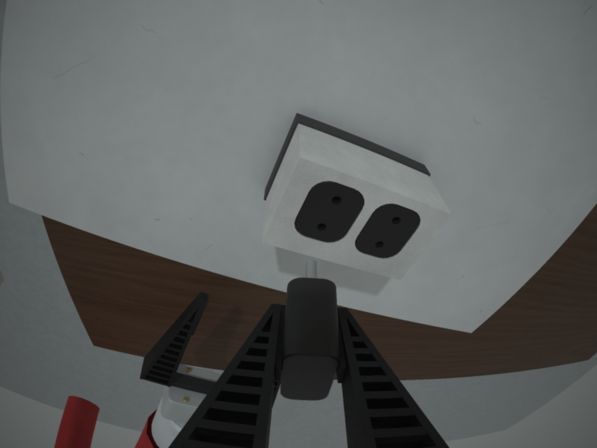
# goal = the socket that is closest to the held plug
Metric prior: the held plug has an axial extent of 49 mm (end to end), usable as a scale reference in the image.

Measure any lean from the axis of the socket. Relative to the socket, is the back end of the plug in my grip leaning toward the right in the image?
No
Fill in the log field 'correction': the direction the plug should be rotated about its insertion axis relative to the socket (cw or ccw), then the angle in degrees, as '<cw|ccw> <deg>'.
cw 18
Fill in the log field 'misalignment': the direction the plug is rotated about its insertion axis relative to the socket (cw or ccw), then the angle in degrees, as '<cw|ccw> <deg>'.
ccw 18
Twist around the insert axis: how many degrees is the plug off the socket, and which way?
18°, counterclockwise
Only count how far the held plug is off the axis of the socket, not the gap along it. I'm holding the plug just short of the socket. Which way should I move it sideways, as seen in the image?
Right.
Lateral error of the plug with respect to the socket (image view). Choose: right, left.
Left
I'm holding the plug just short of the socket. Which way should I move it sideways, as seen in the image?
Right.
